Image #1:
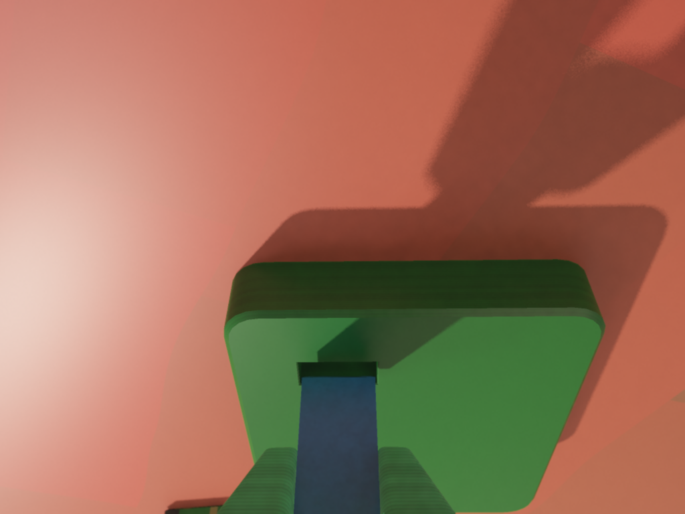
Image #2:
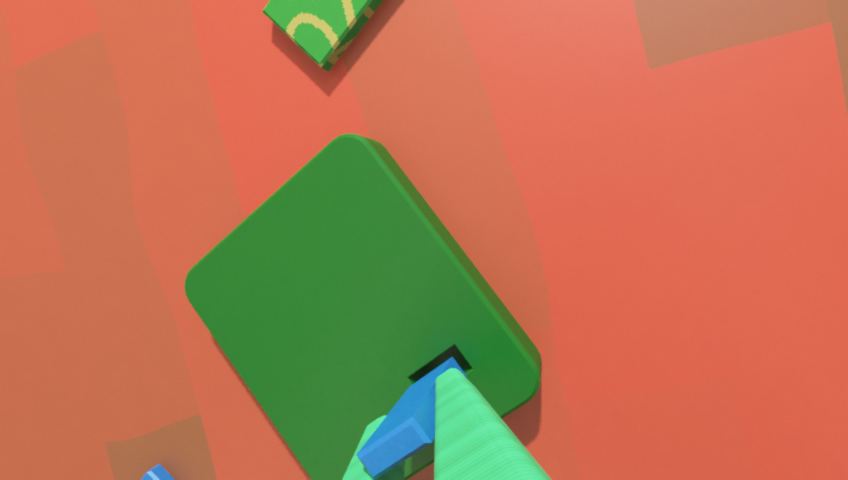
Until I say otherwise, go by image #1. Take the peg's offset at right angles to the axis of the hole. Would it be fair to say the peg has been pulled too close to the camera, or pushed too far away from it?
pulled
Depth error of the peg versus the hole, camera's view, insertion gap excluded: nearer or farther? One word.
nearer
